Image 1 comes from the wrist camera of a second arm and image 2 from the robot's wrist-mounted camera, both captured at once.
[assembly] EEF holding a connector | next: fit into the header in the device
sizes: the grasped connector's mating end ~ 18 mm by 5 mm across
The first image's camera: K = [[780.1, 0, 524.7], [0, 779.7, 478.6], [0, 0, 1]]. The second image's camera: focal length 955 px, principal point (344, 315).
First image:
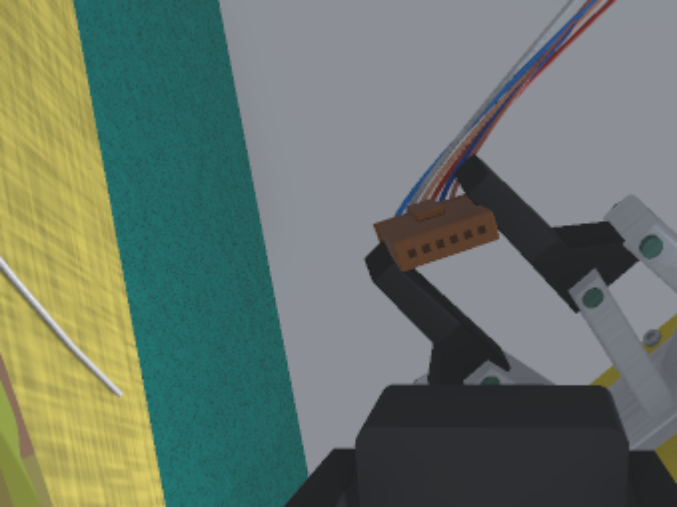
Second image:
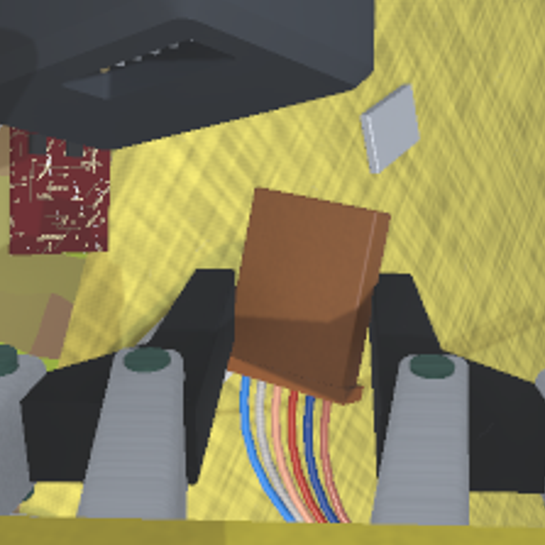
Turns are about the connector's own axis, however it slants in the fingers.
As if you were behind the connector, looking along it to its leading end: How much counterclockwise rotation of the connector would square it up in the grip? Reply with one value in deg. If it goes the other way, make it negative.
-26
